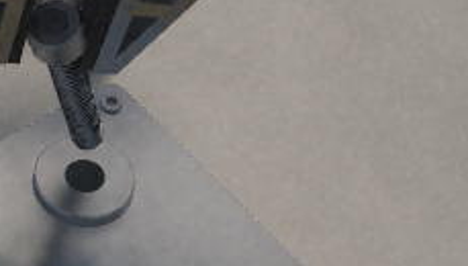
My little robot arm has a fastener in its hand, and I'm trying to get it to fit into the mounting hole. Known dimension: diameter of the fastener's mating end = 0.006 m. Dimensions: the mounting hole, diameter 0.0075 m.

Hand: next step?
Tilt the fastener's upper end 12° right and 14° away from the camera, pivoting on its tip. Shift the fastener 1.0 mm right and 2.5 mm toward the camera. Then push it straight in.
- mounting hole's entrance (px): [84, 175]
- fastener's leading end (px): [87, 136]
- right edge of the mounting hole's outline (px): [105, 180]
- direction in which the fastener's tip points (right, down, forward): [0.22, 0.44, 0.87]
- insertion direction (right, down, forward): [-0.04, 0.62, 0.78]
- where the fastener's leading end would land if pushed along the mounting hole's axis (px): [82, 163]
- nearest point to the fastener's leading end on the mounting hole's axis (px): [90, 148]
